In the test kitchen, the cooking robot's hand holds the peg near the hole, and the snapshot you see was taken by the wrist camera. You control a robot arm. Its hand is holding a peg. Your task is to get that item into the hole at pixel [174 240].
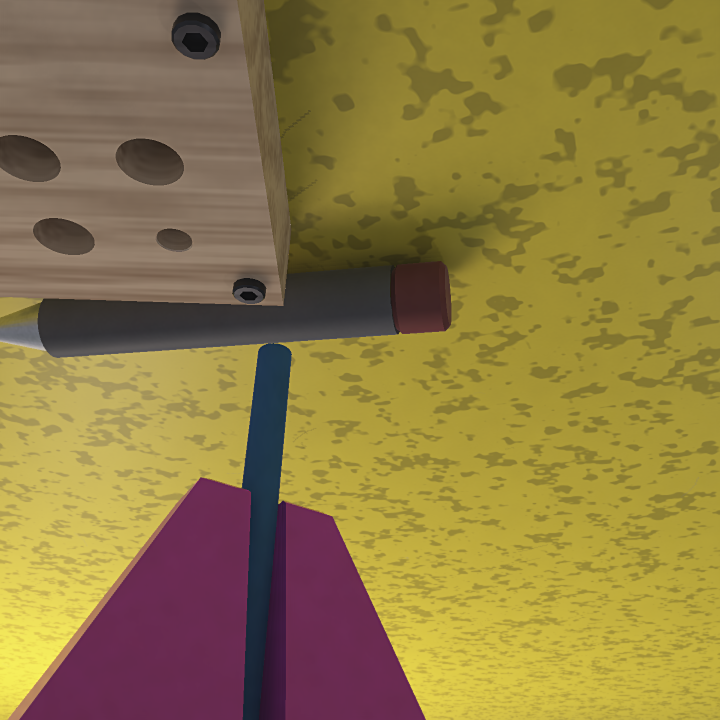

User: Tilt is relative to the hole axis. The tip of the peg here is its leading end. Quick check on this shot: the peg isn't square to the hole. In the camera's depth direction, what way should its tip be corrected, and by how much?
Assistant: Toward the camera, 7.8°

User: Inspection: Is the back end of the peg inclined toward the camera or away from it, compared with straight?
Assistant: The back end is inclined 7.8° toward the camera.

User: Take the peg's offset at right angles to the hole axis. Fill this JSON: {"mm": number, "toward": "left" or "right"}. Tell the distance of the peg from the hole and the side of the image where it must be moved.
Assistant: {"mm": 18.1, "toward": "left"}

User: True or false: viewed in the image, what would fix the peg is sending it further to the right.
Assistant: False

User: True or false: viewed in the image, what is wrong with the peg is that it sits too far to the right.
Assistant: True
